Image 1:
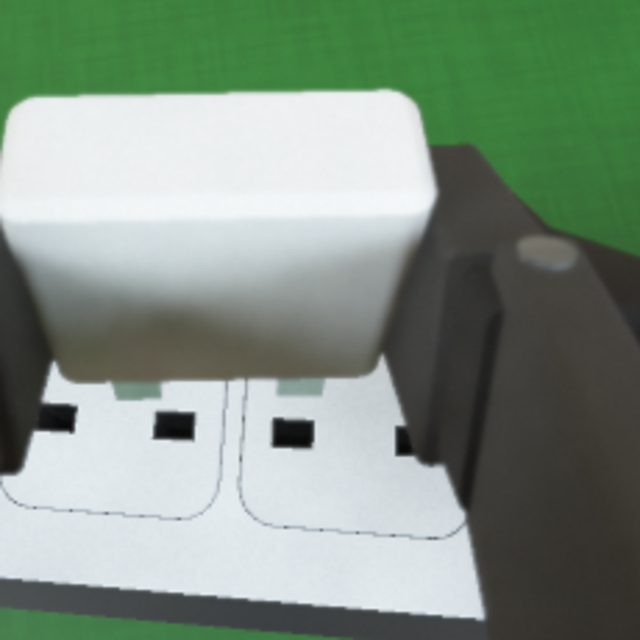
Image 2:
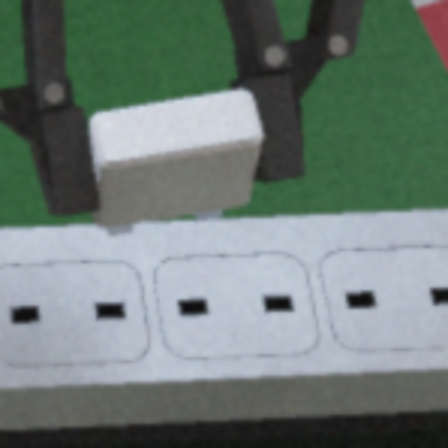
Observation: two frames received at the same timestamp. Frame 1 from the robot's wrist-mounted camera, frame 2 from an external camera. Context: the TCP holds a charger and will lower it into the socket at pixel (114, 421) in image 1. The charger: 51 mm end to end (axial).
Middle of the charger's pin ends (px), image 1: (219, 386)
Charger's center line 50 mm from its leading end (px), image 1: (214, 148)
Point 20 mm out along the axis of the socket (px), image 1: (91, 398)
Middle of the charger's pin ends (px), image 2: (162, 221)
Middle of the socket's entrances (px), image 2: (235, 305)
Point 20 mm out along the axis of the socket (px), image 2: (244, 258)
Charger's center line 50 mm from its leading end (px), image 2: (176, 128)
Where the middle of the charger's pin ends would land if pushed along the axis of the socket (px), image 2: (150, 307)
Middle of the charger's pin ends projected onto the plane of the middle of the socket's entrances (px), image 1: (233, 432)
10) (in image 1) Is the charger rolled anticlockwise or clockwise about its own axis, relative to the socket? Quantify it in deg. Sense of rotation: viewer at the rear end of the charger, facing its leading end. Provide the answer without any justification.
Anticlockwise, 6°
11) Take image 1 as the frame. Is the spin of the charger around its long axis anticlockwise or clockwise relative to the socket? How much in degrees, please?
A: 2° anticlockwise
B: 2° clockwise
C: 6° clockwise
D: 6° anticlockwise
D
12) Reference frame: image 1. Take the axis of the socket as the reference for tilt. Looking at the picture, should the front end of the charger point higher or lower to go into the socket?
higher
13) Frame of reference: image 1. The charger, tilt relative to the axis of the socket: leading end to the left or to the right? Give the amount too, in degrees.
Left, 4°
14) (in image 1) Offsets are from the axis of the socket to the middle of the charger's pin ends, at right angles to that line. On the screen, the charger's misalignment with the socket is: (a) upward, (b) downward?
(b) downward
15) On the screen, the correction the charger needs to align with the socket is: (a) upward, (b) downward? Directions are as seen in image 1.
(a) upward
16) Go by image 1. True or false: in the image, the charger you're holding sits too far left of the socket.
False
